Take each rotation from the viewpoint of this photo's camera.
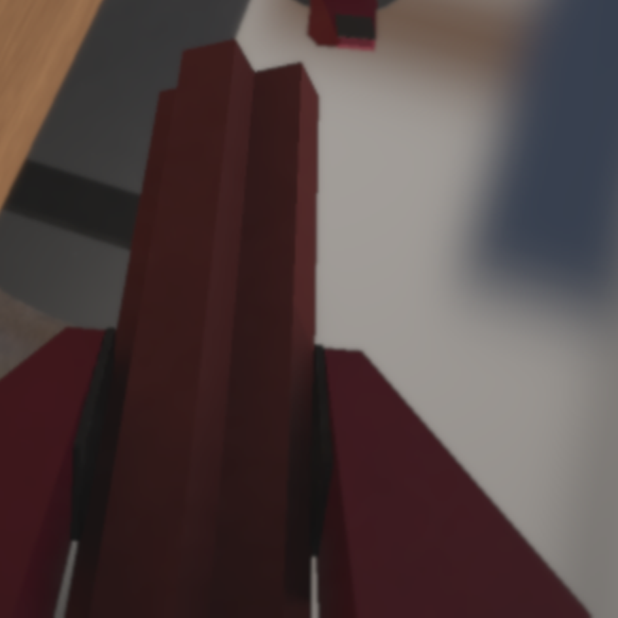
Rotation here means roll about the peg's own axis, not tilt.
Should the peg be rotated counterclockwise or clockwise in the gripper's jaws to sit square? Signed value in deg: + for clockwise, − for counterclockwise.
26
